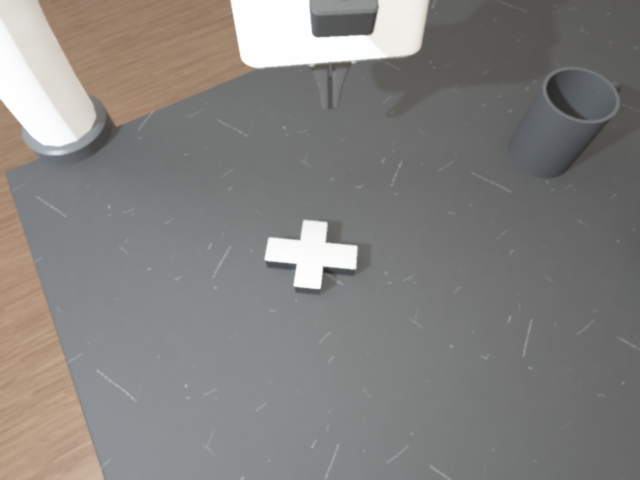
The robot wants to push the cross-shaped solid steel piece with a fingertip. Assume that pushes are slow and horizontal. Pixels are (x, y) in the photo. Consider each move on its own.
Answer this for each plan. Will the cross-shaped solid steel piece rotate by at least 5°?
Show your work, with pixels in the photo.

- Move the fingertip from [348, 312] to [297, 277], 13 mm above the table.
Center of mass: [311, 257]
Looking along the push, its line passes 26 mm left of the center of mass.
Pushing on the left turns it clockwise.
Answer: Yes.

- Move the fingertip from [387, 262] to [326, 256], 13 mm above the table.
Center of mass: [311, 257]
The line of the push goes through the center of mass.
That leaves almost no lever to turn it.
Answer: No.

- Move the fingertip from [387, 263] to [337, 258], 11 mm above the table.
Center of mass: [311, 257]
The line of the push goes through the center of mass.
That leaves almost no lever to turn it.
Answer: No.

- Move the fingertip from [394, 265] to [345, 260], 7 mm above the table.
Center of mass: [311, 257]
Looking along the push, its line passes 1 mm right of the center of mass.
That leaves almost no lever to turn it.
Answer: No.

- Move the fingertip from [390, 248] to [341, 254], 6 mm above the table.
Center of mass: [311, 257]
The line of the push goes through the center of mass.
That leaves almost no lever to turn it.
Answer: No.
